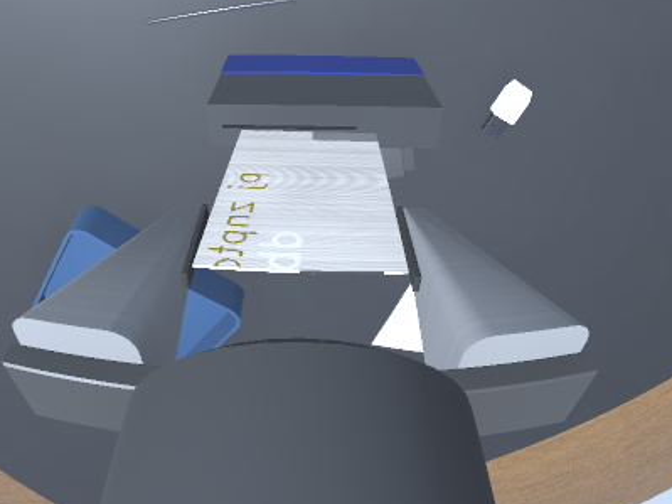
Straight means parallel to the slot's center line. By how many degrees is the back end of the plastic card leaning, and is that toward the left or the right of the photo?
2°, toward the left.

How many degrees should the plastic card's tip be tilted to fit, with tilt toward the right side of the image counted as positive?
-2°

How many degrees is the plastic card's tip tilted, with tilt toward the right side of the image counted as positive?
2°

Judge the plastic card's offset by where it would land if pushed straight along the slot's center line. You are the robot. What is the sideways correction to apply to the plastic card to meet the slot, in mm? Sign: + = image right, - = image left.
-7.8 mm

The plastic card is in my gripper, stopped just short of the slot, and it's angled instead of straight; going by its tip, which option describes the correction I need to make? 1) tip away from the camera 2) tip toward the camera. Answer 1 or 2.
2

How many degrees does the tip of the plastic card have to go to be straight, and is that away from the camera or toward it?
3°, toward the camera

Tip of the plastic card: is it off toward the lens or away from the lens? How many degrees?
Away from the lens, 3°
